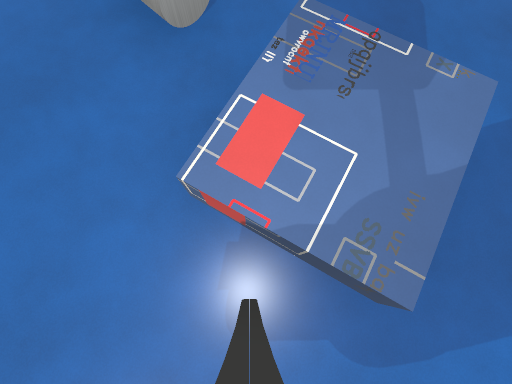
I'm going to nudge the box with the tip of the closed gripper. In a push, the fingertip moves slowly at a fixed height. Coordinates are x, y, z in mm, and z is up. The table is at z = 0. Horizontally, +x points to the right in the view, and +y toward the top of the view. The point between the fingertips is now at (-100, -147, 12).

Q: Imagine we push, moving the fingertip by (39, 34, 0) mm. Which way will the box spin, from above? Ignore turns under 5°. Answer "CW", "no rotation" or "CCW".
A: CCW

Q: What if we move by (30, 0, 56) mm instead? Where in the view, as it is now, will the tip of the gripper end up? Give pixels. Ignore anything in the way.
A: (367, 335)

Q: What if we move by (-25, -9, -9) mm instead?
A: (194, 326)
